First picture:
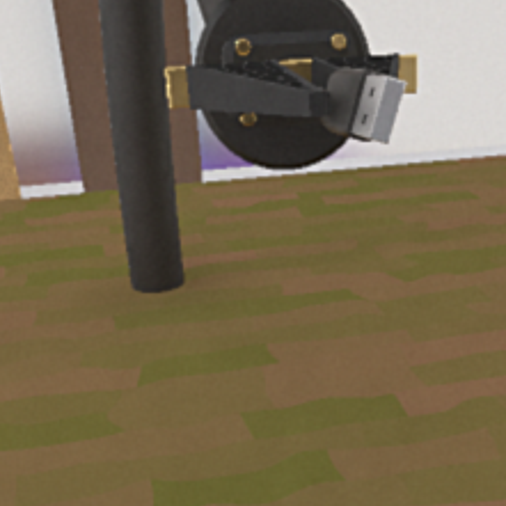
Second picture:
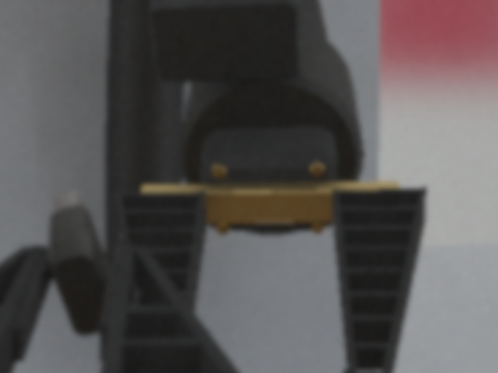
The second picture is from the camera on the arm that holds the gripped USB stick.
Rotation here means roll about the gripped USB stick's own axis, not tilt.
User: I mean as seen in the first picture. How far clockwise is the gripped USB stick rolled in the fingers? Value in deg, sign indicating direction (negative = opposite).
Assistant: 19

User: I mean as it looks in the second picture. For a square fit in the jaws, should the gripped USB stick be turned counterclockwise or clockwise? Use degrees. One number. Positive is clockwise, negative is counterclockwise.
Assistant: 19

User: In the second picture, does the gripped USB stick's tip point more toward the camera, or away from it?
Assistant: Away
